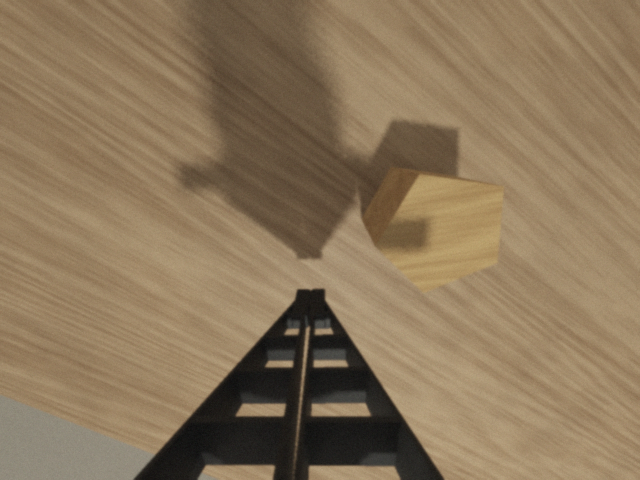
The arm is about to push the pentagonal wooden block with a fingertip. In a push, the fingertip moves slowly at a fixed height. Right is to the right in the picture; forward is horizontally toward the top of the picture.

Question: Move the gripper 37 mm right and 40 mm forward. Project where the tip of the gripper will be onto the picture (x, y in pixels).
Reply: (383, 226)

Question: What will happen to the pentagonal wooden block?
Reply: It slides, and turns clockwise by about 20° (seen from above).

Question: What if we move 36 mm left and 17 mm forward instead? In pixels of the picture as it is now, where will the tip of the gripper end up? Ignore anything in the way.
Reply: (245, 266)

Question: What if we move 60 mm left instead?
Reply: (206, 293)

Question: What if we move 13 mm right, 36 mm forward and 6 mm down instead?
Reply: (335, 230)

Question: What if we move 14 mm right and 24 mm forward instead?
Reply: (336, 256)

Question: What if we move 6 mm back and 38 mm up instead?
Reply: (306, 356)
